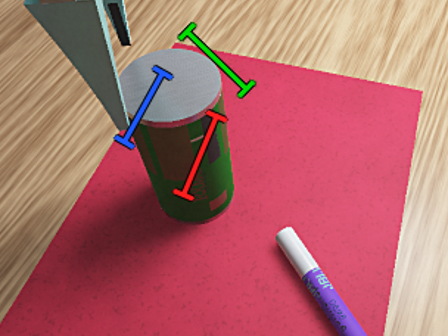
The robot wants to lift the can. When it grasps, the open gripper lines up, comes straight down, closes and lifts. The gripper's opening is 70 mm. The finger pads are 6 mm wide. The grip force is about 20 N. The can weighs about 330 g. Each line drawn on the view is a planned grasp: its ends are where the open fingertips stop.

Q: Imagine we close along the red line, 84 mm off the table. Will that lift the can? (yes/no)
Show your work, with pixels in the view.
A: Open fingertips: [183, 194] and [216, 116]
Way in: a finger hits the can at [206, 72].
Answer: no
